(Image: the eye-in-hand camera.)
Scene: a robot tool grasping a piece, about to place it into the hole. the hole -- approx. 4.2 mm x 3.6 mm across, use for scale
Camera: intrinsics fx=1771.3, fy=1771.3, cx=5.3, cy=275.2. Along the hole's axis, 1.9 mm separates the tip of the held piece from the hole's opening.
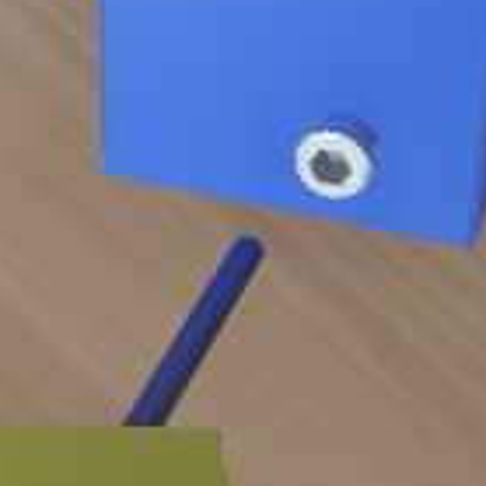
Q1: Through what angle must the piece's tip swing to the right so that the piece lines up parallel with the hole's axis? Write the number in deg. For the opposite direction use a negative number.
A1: -1

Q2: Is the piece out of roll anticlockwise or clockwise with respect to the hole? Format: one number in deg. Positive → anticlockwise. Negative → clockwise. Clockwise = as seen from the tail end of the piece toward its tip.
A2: -3

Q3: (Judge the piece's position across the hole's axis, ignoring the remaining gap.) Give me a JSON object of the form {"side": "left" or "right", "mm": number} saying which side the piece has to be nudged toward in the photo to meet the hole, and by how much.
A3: {"side": "right", "mm": 3.0}

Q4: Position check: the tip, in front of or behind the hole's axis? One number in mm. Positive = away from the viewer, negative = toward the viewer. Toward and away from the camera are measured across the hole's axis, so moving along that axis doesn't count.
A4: 11.2

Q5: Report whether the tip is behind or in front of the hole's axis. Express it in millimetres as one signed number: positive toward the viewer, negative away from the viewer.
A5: -11.2
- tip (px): (249, 248)
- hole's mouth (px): (330, 167)
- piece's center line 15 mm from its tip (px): (194, 339)
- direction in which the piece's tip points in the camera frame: [0.43, -0.55, 0.72]
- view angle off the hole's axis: 35°
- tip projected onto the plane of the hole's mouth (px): (255, 237)
